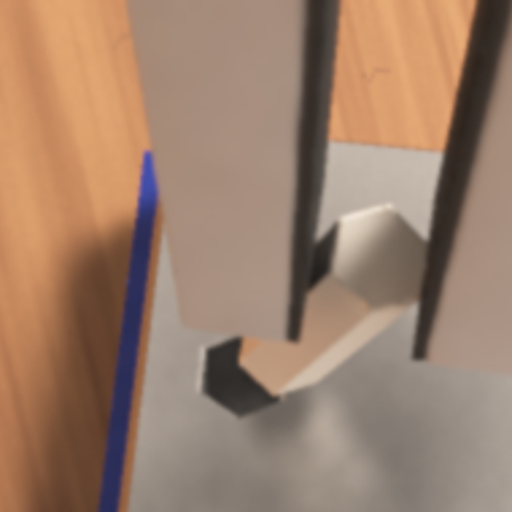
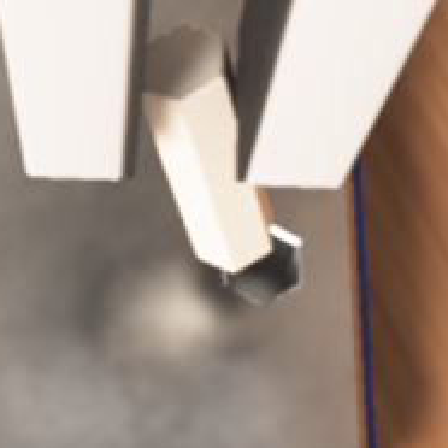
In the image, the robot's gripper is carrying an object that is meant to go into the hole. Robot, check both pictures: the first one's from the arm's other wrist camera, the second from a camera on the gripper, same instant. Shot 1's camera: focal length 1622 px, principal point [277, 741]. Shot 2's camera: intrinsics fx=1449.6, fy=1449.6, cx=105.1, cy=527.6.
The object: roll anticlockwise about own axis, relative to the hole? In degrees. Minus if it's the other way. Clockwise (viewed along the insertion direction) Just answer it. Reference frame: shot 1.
-3

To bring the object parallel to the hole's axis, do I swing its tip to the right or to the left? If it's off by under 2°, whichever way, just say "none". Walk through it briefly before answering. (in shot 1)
Tip at [281, 350]
20 mm back along its center line: [358, 279]
If it were straight, that would be at [287, 223]
The difference has a component of 72.4 px to the right
At about 14.53 px/mm, that's 72.4 / 14.53 = 5.0 mm
Its back end leans asin(5.0 / 20) = 14° that way, so its tip points to the left
So: Right

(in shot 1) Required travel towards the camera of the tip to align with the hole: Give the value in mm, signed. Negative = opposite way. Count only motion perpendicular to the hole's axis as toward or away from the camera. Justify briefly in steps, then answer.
Shot 1: tip at [281, 350], hole at [242, 372]
Shot 2: tip at [235, 236], hole at [262, 263]
Let g be the gap along the axis, d the offset away from shot 1's camera, and s the offset to the right in shot 1
s ≈ 3.1 mm
In shot 1 it looks 1.7 mm out along the axis: 0.41 g + 0.91 d - 0.02 s = 1.7
In shot 2 it looks 1.5 mm out along the axis: 0.39 g - 0.84 d - 0.37 s = 1.5
Solving: g = 5.6 mm, d = -0.6 mm
So: -0.6

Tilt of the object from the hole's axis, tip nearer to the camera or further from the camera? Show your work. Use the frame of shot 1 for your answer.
Tip at [281, 350]
20 mm back along its center line: [358, 279]
If it were straight, that would be at [287, 223]
The difference has a component of 46.5 px nearer to the camera
At about 13.34 px/mm, that's 46.5 / 13.34 = 3.5 mm
Its back end leans asin(3.5 / 20) = 10° that way, so its tip points further from the camera
So: Further
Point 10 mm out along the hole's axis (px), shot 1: [242, 318]
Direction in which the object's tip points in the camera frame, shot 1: [-0.26, 0.02, 0.96]
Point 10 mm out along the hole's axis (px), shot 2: [277, 219]
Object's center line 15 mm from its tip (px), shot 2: [204, 138]
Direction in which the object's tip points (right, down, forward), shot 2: [0.25, 0.34, 0.91]
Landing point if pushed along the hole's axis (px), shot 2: [228, 260]
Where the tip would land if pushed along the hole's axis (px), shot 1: [279, 380]
